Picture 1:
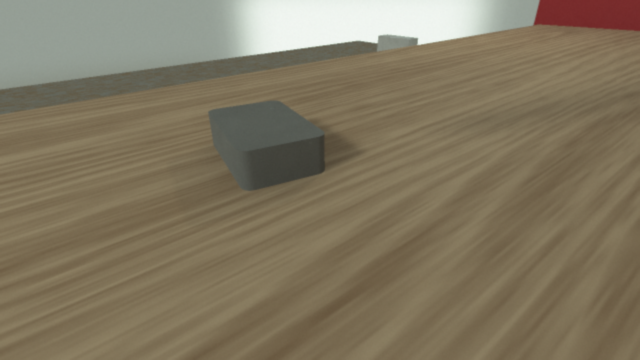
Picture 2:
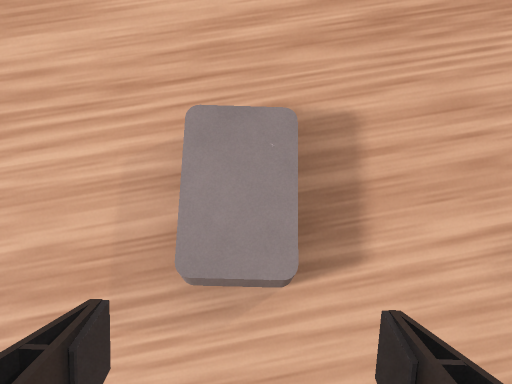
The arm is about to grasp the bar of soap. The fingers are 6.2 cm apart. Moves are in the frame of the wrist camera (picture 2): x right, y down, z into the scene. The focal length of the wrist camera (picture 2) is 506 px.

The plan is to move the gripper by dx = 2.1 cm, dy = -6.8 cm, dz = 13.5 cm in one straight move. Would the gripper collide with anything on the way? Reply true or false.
true

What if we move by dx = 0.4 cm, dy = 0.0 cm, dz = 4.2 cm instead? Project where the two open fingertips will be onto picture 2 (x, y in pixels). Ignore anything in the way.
(162, 296) and (358, 304)

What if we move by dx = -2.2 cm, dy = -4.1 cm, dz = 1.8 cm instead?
(48, 161) and (279, 171)
